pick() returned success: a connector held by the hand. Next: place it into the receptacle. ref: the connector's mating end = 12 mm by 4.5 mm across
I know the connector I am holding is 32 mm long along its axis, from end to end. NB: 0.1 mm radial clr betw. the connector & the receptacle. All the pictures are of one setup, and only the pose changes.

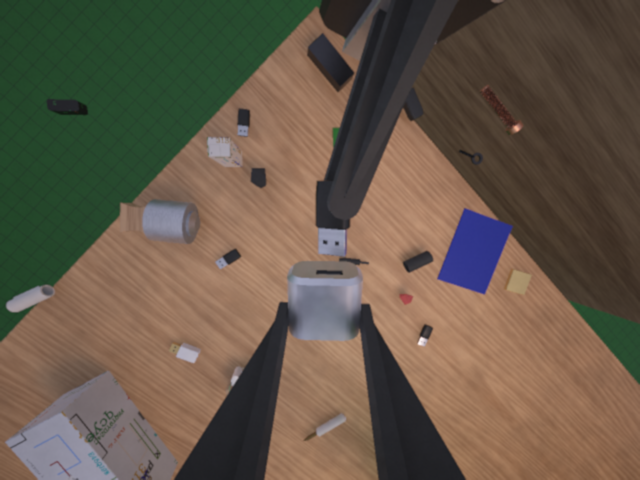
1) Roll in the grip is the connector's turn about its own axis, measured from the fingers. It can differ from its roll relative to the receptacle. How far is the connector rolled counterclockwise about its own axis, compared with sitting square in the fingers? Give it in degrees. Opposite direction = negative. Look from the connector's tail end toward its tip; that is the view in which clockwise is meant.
-30
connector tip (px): (332, 253)

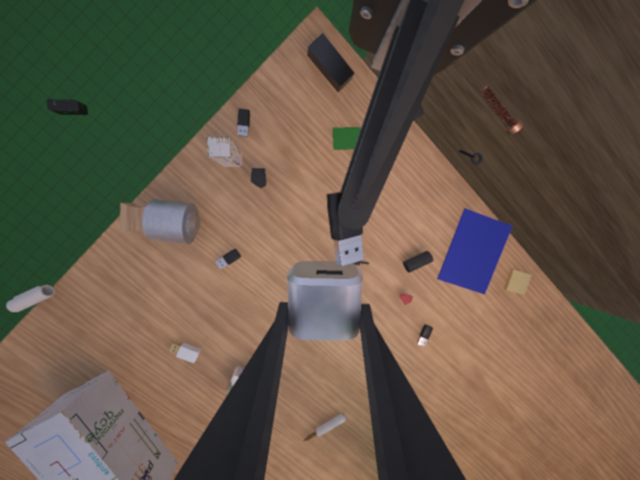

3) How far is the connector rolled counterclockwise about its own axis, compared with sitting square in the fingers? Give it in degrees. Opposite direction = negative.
+30
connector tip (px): (350, 262)

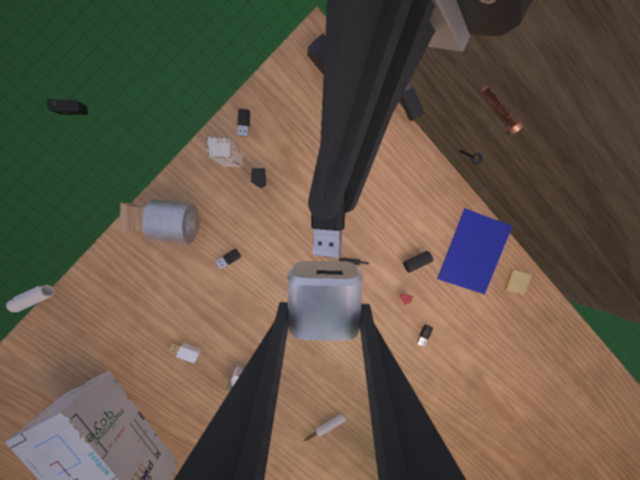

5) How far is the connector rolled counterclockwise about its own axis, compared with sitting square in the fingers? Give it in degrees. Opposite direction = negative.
+15
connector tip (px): (327, 255)

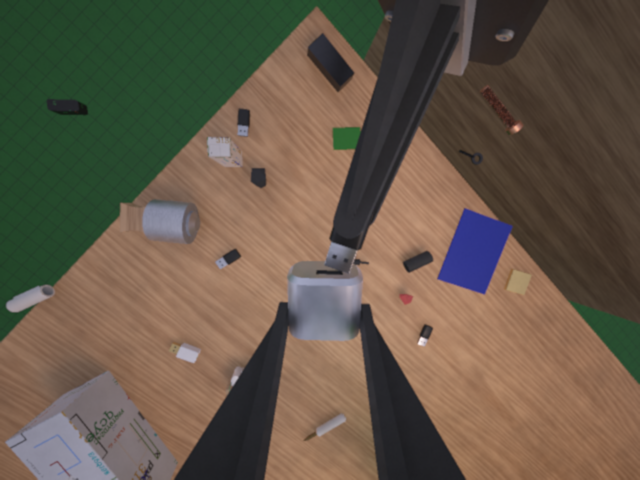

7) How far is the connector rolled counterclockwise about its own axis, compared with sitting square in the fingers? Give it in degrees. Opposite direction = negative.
+16
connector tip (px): (337, 268)

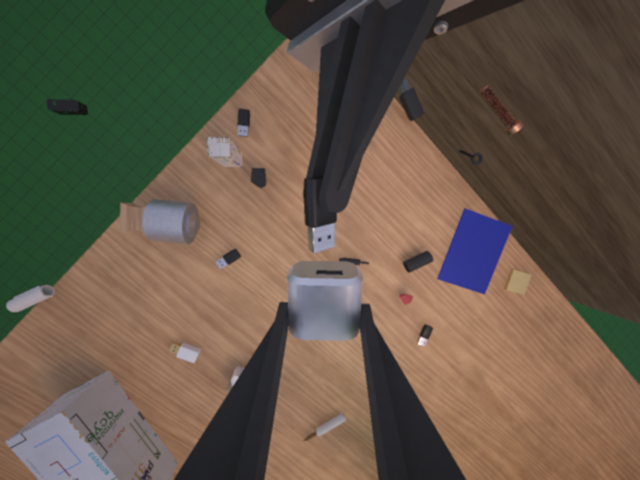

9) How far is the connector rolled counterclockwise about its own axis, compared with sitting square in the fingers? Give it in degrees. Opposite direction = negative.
0
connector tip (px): (321, 248)

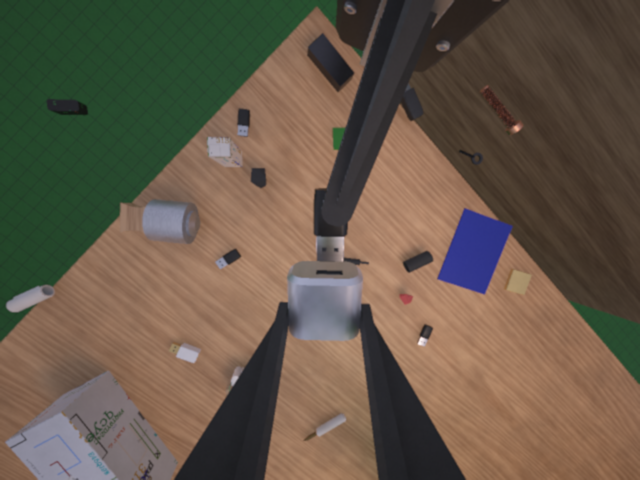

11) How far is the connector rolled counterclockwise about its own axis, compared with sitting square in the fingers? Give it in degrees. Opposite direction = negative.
0
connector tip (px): (329, 259)

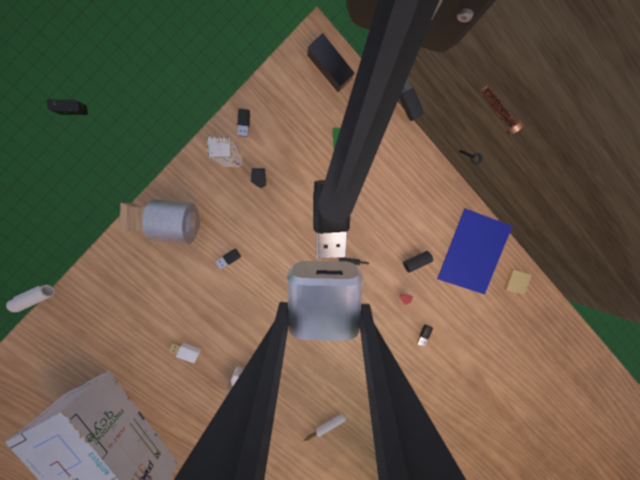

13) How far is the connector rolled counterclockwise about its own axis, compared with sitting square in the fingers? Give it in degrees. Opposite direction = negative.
+17
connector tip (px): (330, 255)

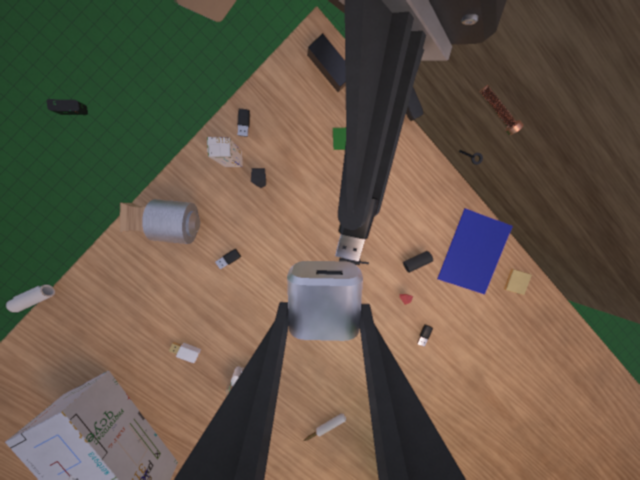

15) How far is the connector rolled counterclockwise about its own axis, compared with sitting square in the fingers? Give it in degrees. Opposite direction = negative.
+29
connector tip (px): (346, 257)
